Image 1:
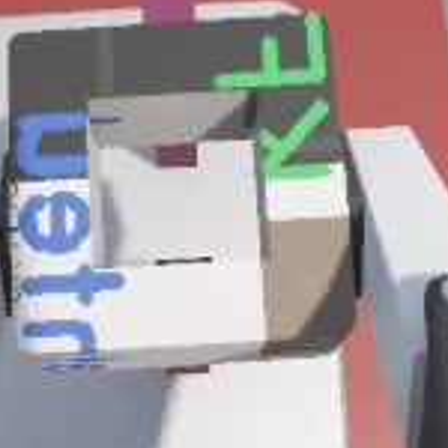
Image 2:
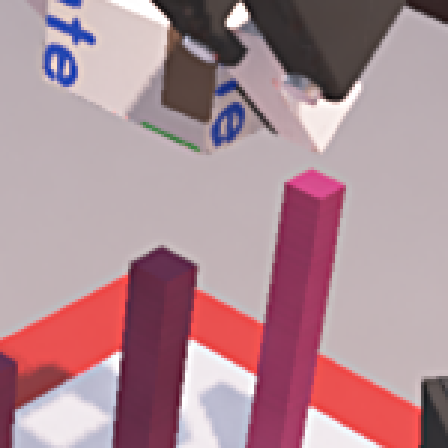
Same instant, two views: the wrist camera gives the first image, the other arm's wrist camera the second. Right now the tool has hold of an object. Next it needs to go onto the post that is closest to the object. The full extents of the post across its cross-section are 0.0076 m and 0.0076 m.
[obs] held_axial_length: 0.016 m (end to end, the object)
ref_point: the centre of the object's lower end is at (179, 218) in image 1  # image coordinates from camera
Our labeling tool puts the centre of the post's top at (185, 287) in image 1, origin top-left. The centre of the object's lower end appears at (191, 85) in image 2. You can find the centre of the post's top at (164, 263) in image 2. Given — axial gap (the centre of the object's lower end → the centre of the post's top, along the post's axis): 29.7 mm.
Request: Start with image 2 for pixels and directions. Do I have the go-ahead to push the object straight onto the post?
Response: Yes. It's lined up and straight, so push it straight on.
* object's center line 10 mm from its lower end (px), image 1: (177, 194)
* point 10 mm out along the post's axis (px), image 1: (184, 272)
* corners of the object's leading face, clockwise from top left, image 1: (28, 88), (314, 70), (339, 356), (36, 373)
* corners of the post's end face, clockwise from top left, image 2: (129, 262), (161, 245), (198, 264), (167, 282)
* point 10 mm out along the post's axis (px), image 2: (170, 207)
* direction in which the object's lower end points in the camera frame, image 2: [-0.07, 0.86, 0.50]
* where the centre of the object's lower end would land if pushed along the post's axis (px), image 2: (171, 258)
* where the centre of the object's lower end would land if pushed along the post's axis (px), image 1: (182, 272)
